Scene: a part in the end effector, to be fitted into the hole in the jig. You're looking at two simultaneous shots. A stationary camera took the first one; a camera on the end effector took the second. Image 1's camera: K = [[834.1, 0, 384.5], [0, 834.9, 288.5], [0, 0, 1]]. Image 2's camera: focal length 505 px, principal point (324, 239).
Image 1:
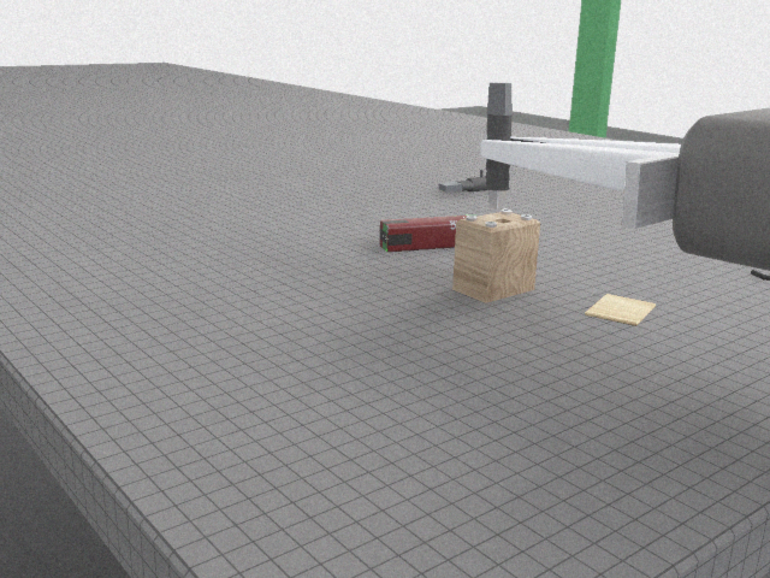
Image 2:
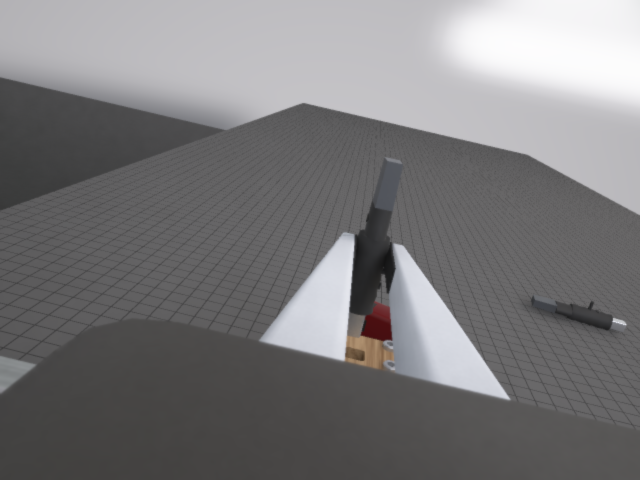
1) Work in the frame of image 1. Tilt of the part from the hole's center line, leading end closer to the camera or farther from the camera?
Closer
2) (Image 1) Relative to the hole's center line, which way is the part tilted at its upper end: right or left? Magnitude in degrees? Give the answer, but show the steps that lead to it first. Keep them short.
Leading end at (496, 208)
50 mm back along its center line: (499, 109)
If it were straight, that would be at (503, 109)
The difference has a component of 4.2 px left
At about 2.02 px/mm, that's 4.2 / 2.02 = 2.1 mm
Its upper end leans asin(2.1 / 50) = 2° that way, so its leading end points right
=> Left, 2 degrees
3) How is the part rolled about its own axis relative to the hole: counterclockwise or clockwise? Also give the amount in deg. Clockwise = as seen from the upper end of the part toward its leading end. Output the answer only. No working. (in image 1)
Counterclockwise, 5 degrees
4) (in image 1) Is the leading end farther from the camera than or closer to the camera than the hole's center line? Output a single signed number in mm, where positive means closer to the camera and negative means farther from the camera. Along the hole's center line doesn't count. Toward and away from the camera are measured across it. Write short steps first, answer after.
Image 1: leading end at (496, 208), hole at (502, 220)
Image 2: leading end at (350, 332), hole at (354, 353)
Let g be the gap along the axis, d the offset away from image 1's camera, and s the offset to the right in image 1
s ≈ -3.7 mm
In image 1 it looks 6.4 mm out along the axis: 0.97 g + 0.24 d = 6.4
In image 2 it looks -3.4 mm across the axis (right is positive): 0.67 d + 0.74 s = -3.4
Solving: g = 6.8 mm, d = -1.0 mm
=> 1.0
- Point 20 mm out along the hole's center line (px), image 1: (505, 182)
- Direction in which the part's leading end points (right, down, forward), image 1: [0.01, 0.96, 0.30]
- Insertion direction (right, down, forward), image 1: [-0.03, 0.94, 0.33]
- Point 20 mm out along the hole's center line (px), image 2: (367, 304)
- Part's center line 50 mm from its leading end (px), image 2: (383, 199)
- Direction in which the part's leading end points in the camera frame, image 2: [-0.21, 0.94, 0.28]
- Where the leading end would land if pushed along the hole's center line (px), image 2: (346, 348)
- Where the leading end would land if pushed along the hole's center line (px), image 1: (495, 220)
